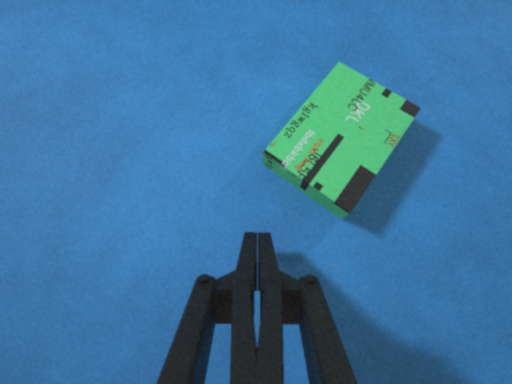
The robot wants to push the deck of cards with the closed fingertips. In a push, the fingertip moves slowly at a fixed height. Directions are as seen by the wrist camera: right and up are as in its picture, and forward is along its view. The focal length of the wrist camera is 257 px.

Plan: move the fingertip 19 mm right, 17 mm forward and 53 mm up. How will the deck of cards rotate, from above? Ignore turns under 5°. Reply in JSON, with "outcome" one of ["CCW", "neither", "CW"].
{"outcome": "CW"}
